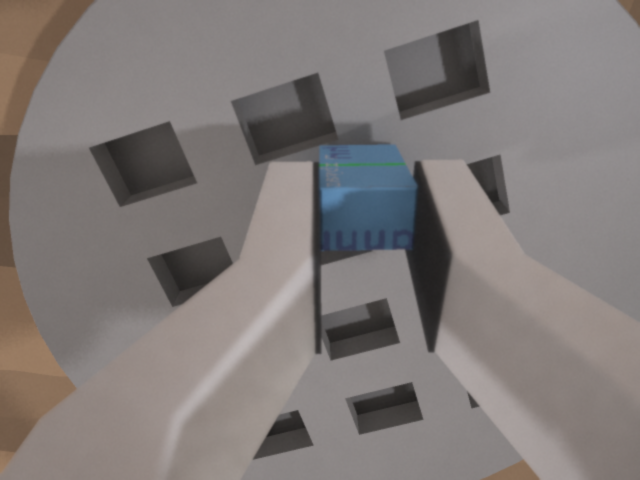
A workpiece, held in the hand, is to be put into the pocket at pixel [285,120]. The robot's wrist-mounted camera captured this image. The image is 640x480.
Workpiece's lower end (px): (356, 170)
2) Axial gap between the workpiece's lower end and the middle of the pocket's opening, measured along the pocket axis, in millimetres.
Unclear from nearly end-on: about 0 to 8 mm. A side view would help.
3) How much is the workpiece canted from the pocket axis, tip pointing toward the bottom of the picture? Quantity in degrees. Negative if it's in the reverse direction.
0
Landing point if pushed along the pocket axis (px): (356, 169)
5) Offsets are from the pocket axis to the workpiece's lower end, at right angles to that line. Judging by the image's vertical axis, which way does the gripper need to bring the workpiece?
Up
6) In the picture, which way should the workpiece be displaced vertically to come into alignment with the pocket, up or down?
Up
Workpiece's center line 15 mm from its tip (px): (362, 195)
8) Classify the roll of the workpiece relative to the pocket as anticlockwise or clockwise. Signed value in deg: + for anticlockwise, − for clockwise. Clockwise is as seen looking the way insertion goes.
-17
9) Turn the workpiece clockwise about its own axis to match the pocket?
No
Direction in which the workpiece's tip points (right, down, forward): [-0.01, -0.43, 0.90]
